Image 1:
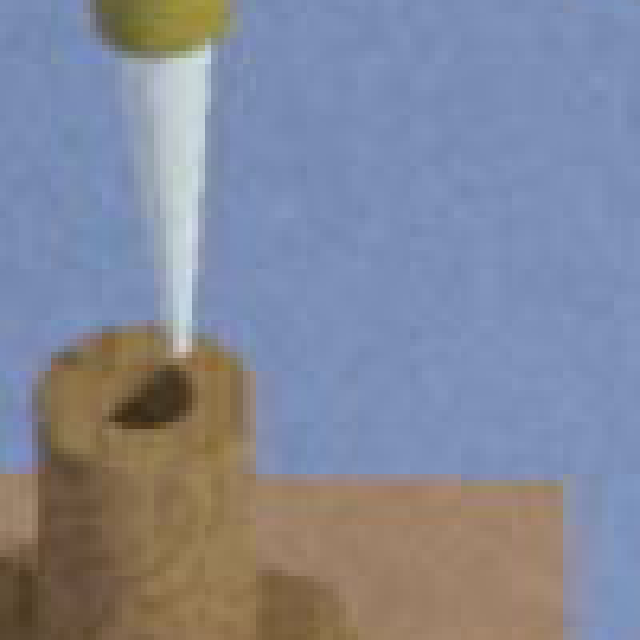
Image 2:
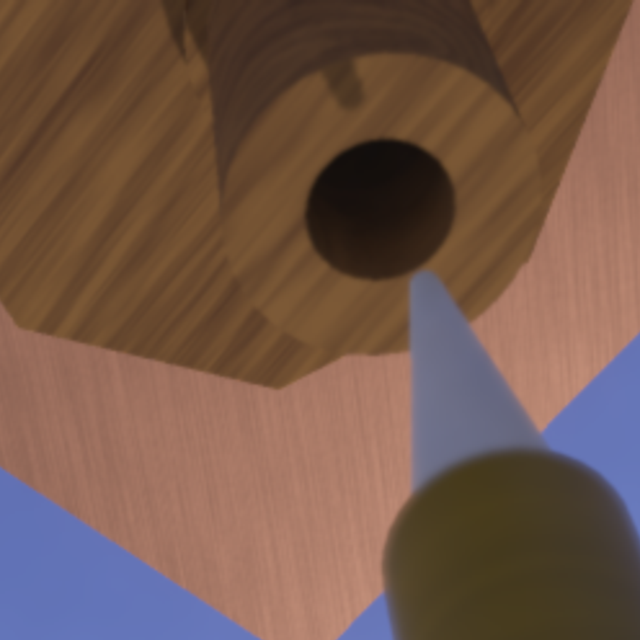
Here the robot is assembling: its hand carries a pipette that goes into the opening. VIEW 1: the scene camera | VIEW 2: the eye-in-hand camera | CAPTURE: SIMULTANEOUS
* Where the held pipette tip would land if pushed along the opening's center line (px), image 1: [179, 399]
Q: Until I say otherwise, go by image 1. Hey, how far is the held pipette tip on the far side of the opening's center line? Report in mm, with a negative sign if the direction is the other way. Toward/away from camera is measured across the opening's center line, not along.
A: -0.8
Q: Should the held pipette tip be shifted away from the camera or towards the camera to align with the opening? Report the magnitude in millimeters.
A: Away, 0.8 mm
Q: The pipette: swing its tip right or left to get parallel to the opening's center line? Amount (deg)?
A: Left, 2 deg
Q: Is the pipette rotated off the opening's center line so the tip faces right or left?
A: Right
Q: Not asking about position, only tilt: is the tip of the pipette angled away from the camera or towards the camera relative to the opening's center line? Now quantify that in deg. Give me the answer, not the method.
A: Towards, 2 deg
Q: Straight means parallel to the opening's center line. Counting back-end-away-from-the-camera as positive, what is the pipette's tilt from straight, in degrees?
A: 2 degrees
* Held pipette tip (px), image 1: [178, 349]
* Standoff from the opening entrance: 7.3 mm
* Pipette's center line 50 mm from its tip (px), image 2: [524, 615]
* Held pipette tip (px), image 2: [424, 284]
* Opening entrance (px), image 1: [143, 395]
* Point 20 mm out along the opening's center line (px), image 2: [407, 320]
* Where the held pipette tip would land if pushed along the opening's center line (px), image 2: [414, 245]
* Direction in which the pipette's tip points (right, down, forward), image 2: [0.06, -0.52, 0.85]
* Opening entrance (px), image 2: [380, 210]
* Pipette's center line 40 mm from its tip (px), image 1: [162, 48]
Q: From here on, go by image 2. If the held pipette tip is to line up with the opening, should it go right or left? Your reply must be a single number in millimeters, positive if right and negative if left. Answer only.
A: -1.8
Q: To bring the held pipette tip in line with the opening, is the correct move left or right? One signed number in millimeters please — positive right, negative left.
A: -1.8
